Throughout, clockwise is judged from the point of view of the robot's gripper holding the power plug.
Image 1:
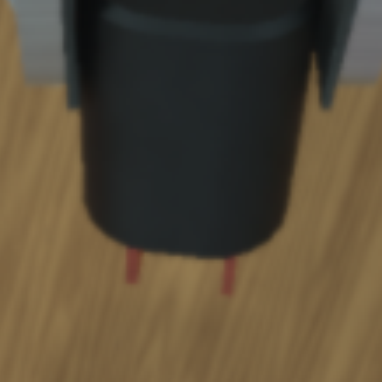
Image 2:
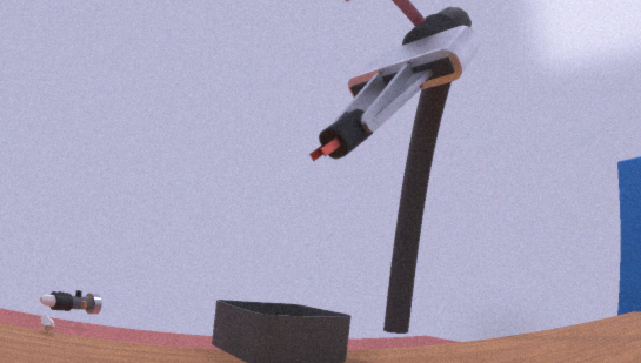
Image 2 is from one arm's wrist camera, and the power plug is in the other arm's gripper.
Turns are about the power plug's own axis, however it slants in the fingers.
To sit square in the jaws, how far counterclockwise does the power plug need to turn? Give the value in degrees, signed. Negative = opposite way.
9
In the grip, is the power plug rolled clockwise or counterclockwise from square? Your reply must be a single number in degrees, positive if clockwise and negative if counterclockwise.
9
